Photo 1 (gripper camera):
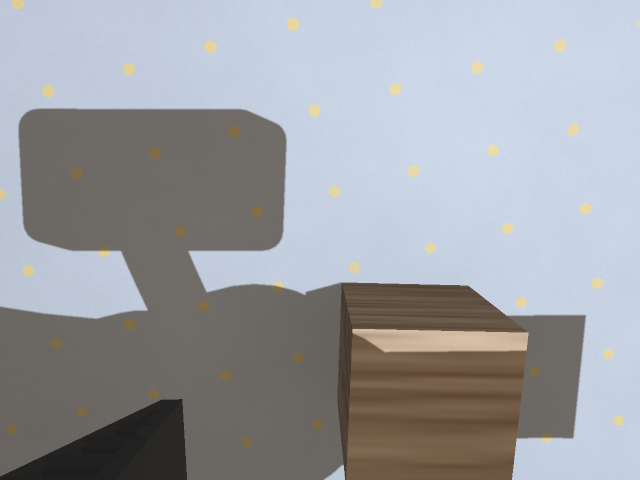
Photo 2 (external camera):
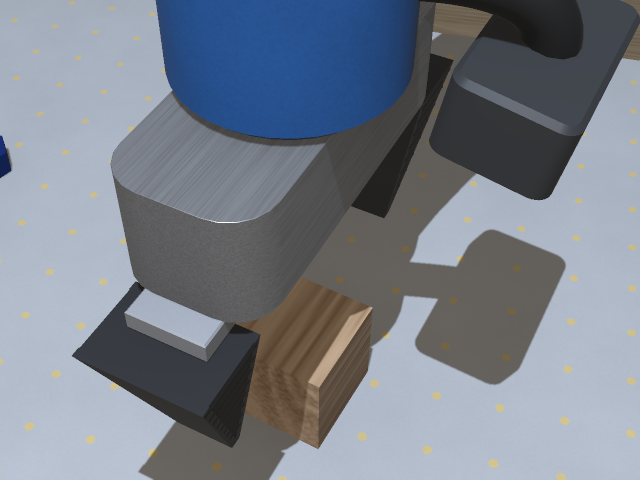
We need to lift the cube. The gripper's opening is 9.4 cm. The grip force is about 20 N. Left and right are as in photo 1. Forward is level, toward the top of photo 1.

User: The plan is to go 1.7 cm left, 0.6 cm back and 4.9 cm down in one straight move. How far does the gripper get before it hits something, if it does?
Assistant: About 4.3 cm
